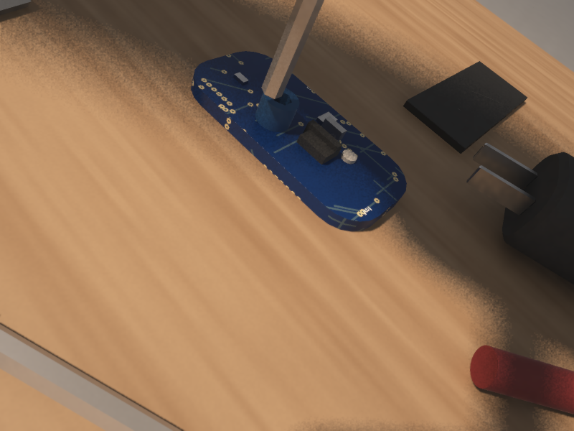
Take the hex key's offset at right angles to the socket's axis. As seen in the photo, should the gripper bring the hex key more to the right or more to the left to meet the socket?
It should bring it more to the right.
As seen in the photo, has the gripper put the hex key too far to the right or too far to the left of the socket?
It has put it too far to the left.
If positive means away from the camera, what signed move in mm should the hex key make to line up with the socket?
+5.3 mm
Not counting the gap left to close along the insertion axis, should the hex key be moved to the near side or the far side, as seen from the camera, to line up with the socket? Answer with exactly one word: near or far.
far
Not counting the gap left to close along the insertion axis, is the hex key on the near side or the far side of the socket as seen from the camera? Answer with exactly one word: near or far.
near
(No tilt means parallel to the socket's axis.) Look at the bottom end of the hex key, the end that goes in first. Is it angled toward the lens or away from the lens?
toward
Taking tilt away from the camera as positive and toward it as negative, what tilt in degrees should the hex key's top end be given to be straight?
-2°
